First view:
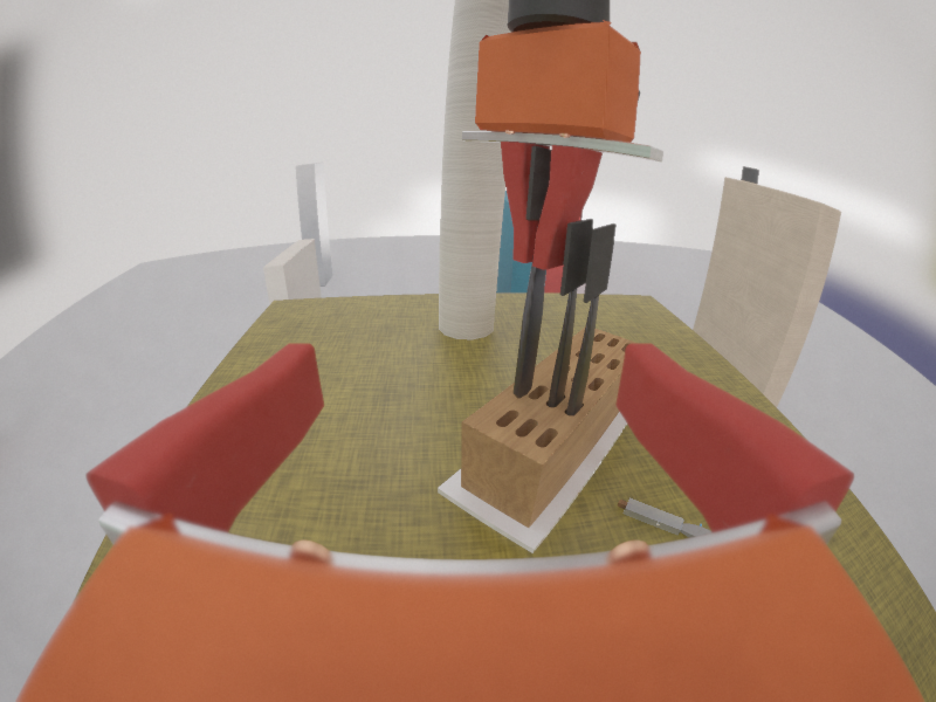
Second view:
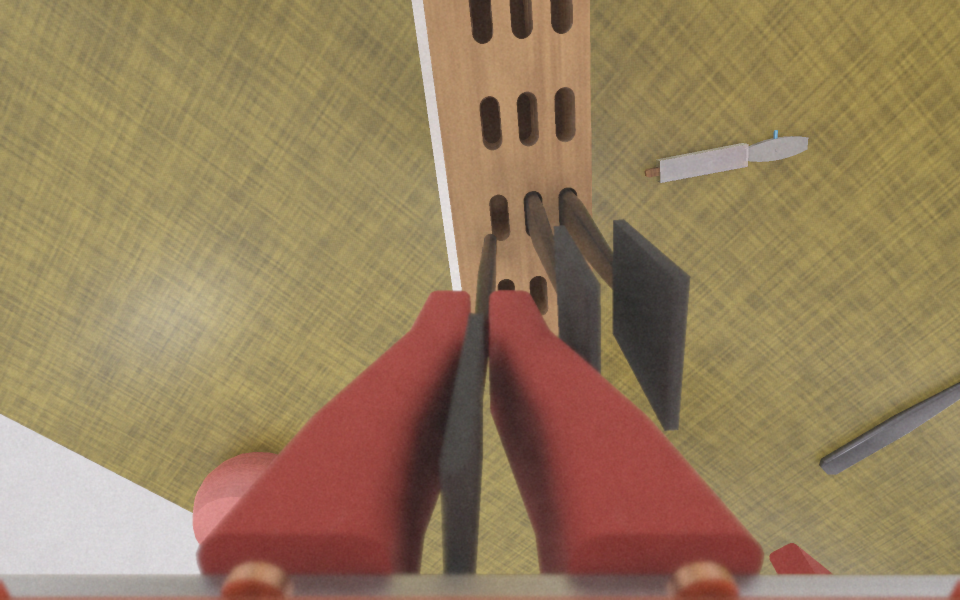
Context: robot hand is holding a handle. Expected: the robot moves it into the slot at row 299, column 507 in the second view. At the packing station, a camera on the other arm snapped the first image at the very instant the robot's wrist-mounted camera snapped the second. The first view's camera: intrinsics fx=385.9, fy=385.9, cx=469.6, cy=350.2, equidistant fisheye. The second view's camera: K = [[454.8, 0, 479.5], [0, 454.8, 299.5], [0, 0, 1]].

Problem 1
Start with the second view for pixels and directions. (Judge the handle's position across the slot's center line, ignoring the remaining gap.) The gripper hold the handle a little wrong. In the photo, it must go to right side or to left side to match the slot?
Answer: Right side
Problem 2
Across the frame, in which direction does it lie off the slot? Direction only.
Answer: left
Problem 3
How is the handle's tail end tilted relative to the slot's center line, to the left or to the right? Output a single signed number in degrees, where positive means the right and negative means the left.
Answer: -1
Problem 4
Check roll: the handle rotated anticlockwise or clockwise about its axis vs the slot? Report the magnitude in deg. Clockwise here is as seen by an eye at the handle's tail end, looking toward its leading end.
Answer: clockwise, 6°
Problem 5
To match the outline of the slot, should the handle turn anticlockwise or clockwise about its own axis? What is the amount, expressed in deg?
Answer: anticlockwise, 6°
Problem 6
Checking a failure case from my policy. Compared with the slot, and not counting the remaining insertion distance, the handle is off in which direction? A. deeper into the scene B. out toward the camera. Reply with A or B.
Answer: B
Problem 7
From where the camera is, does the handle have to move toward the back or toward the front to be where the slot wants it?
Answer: back
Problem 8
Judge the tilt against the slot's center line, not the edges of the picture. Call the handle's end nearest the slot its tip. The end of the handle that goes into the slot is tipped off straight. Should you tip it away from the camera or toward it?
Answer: toward
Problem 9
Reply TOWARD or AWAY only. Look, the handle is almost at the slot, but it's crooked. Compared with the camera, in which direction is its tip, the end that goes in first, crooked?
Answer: AWAY
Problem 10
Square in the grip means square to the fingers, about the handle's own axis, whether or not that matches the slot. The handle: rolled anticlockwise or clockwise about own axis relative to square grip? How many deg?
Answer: 0°
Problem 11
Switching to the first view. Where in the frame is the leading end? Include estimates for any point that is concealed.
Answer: (521, 395)
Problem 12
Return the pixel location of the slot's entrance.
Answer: (507, 418)
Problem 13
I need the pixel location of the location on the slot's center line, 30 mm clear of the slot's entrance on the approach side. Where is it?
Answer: (511, 377)
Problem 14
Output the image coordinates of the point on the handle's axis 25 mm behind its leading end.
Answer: (526, 361)
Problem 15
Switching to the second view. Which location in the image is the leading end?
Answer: (490, 252)
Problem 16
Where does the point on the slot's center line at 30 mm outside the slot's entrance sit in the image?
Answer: (510, 330)
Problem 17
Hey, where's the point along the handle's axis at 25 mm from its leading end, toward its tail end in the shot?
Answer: (489, 267)
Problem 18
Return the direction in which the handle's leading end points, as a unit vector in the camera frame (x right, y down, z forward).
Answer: [0.05, -0.32, 0.95]
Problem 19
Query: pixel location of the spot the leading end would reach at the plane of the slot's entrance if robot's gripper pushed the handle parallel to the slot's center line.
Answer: (490, 250)
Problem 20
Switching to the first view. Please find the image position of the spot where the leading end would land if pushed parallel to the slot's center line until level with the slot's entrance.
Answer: (521, 398)
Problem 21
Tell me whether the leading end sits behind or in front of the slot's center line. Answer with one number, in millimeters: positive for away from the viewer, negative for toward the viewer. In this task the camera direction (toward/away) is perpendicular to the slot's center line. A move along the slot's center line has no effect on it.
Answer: +22.6
